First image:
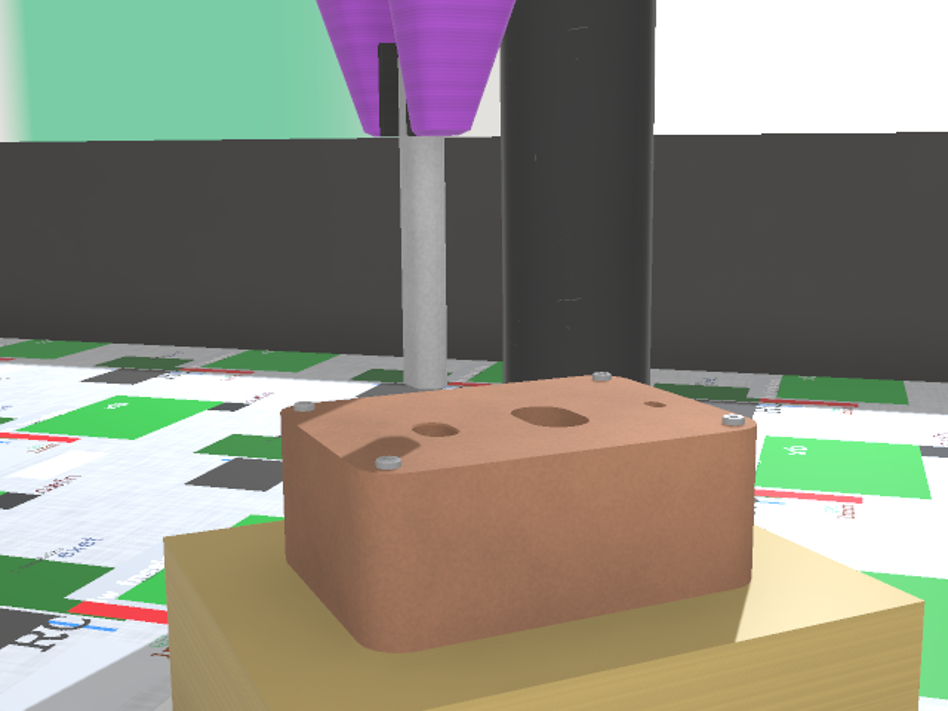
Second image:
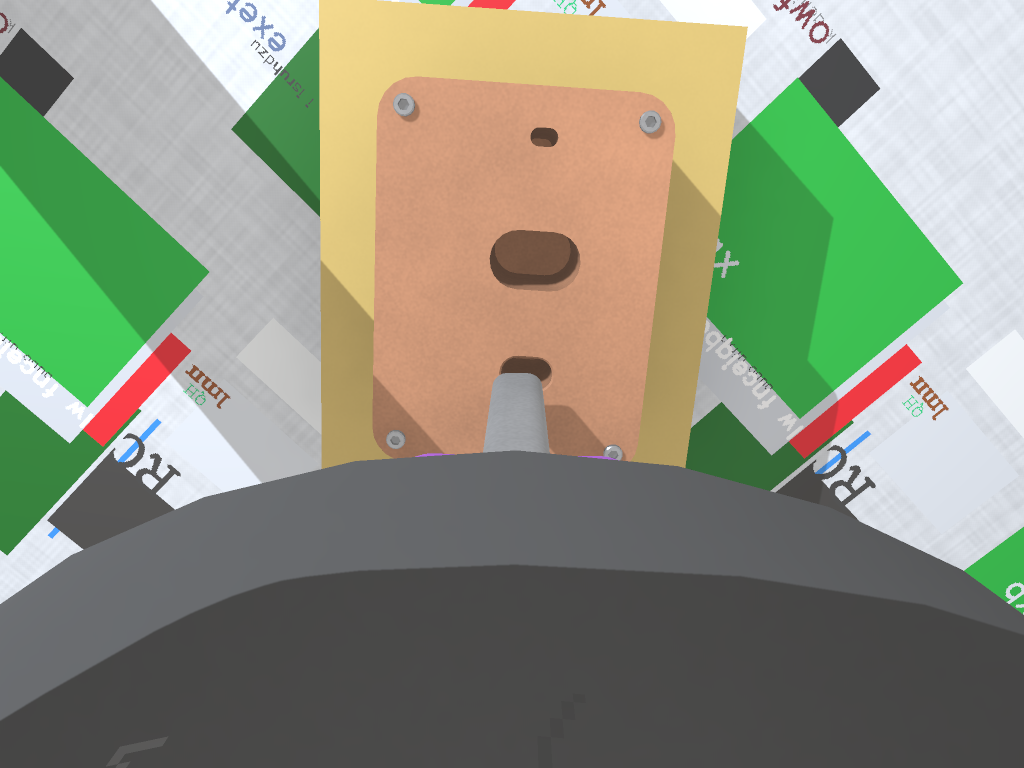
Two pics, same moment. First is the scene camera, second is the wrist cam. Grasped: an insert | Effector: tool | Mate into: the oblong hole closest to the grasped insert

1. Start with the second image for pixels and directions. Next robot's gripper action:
Turn the insert 3 degrees clockwise, as seen from its back end. Shift the insert 2.0 mm right and 0.8 mm up in the image. Then slide it straight in.
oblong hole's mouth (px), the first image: x=434, y=429
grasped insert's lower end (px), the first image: x=425, y=386
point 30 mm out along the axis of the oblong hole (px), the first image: x=432, y=272
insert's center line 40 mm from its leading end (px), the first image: x=422, y=174
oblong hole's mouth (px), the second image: x=526, y=374
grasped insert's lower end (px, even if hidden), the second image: x=517, y=387
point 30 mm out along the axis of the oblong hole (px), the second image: x=528, y=416
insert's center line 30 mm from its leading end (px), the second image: x=516, y=435
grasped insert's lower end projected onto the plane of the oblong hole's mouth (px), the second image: x=517, y=377
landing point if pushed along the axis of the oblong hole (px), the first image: x=426, y=427
